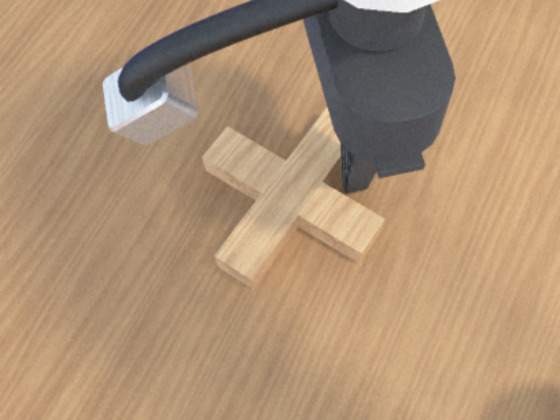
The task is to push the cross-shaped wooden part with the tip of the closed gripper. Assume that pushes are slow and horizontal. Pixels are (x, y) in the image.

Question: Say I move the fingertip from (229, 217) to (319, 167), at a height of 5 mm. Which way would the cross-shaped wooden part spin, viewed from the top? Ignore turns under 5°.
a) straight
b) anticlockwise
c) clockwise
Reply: c
